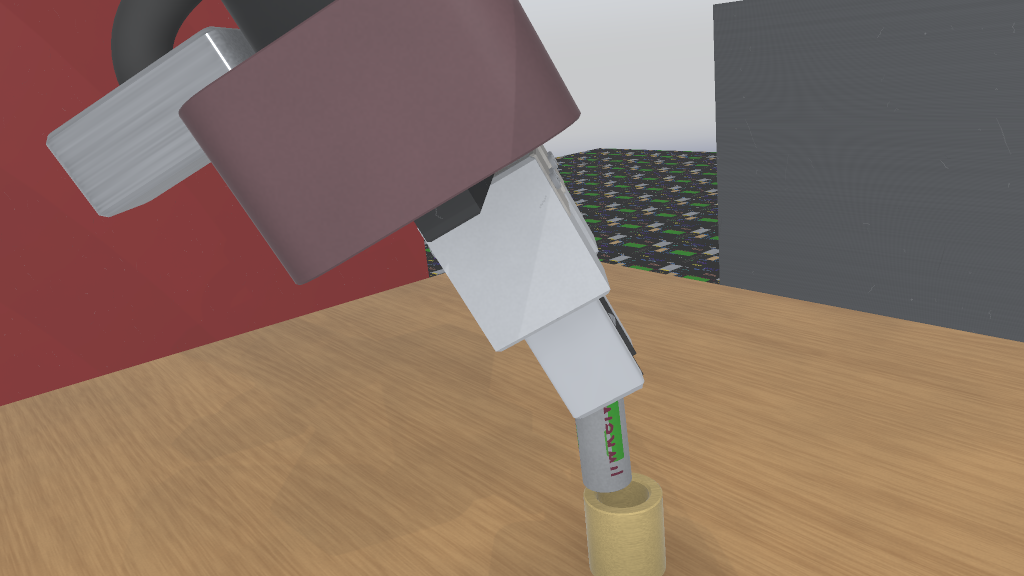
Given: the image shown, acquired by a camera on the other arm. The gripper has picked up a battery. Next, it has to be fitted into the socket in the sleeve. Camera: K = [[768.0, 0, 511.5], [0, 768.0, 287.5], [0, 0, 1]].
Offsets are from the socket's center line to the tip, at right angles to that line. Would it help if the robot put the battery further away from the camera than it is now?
Yes

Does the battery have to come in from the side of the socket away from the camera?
No

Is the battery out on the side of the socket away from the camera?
No

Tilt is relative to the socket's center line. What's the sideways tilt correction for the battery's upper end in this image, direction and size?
Right, 2°

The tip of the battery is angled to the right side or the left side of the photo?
It is angled to the right side.

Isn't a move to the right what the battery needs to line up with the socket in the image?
Yes
